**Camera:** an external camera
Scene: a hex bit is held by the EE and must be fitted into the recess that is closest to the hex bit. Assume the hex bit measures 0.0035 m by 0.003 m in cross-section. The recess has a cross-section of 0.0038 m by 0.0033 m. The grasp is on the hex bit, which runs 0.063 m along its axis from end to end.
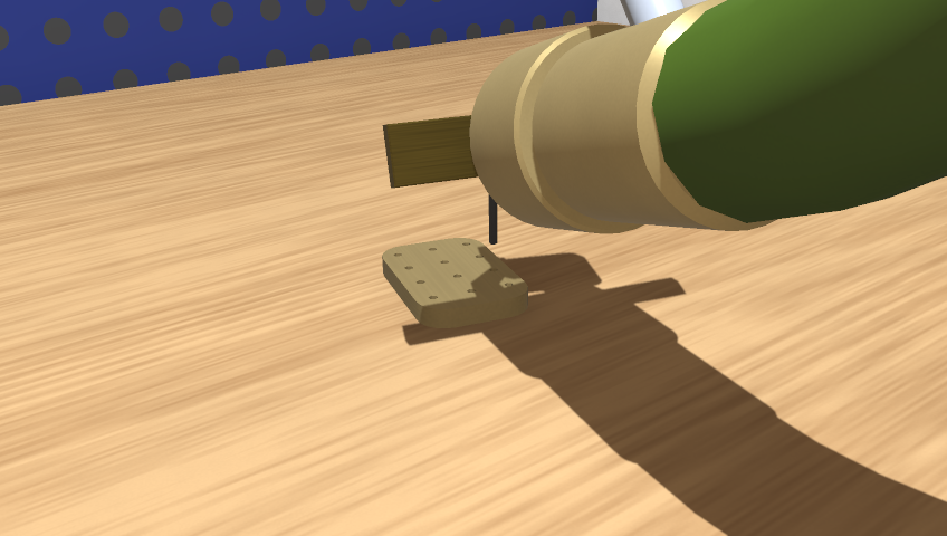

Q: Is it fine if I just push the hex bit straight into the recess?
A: Yes. It's lined up and straight, so slide it straight in.
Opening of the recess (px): [493, 270]
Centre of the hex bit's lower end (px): [493, 243]
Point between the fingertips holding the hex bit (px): [488, 144]
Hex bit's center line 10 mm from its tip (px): [493, 220]
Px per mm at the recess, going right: 2.4
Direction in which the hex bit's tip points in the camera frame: [0.02, 0.92, 0.39]

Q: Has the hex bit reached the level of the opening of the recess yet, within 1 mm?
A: No
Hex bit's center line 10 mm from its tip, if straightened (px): [493, 220]
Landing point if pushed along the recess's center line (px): [493, 270]
